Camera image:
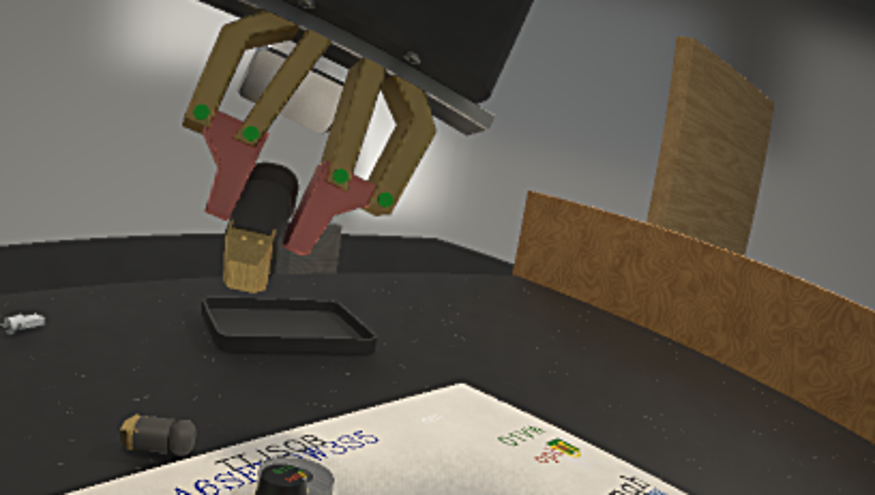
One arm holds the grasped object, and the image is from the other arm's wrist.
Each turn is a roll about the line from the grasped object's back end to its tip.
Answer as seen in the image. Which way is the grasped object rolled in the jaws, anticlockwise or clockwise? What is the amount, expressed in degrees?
anticlockwise, 17°
